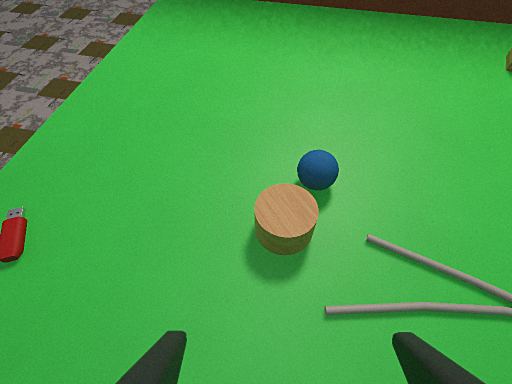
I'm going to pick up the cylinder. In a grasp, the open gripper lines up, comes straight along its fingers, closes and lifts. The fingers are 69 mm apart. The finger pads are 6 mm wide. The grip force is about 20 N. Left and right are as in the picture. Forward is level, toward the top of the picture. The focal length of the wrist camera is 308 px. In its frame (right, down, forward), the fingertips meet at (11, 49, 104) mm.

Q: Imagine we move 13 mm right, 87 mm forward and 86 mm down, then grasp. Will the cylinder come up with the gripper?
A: No.

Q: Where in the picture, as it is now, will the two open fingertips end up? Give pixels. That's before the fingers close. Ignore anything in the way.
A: (243, 232) and (338, 232)

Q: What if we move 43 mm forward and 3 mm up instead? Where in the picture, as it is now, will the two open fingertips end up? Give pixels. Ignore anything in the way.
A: (198, 222) and (367, 223)

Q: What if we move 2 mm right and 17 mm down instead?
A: (200, 346) and (382, 347)

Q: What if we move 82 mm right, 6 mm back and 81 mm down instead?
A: (366, 379) and (496, 380)

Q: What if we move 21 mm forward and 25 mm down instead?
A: (203, 297) and (359, 298)

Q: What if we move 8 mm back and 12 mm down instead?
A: (189, 369) and (386, 371)

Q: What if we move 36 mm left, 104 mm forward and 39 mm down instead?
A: (163, 172) and (271, 172)
